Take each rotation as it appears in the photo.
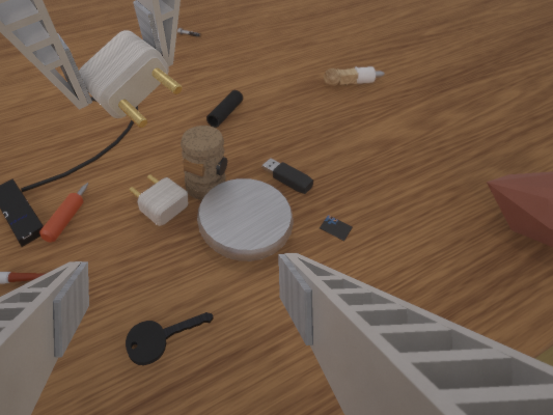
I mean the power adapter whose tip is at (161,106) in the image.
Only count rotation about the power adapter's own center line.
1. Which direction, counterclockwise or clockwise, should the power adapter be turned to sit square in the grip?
clockwise
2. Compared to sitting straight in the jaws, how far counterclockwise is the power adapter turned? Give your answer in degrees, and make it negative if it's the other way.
18
